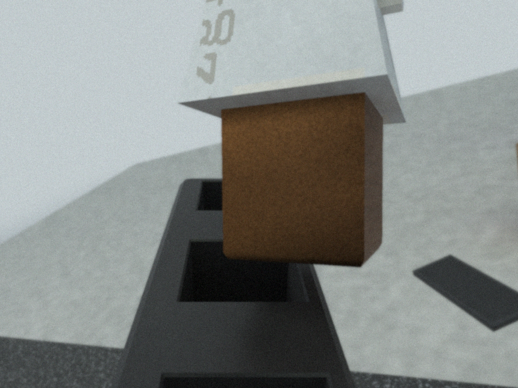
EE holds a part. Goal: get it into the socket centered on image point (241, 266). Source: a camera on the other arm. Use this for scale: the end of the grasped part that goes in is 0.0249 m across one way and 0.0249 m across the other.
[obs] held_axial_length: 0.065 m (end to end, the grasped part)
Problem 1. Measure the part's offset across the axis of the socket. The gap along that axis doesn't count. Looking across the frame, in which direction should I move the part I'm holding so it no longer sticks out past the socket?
To the left.

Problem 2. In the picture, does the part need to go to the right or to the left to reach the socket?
It needs to go to the left.

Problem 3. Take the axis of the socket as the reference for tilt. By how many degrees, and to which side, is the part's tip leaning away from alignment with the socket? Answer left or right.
3 degrees, right

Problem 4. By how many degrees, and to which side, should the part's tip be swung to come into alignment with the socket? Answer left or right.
3 degrees, left

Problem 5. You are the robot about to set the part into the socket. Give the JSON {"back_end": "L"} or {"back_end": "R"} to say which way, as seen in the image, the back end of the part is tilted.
{"back_end": "L"}

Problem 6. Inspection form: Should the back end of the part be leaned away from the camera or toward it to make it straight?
The back end should be leaned 22° toward the camera.

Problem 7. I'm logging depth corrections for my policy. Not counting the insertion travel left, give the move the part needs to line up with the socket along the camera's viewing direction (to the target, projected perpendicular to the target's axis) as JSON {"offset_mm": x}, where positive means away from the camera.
{"offset_mm": 7}

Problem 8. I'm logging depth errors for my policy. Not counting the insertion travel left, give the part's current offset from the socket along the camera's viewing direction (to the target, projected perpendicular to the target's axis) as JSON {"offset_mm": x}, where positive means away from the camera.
{"offset_mm": -7}
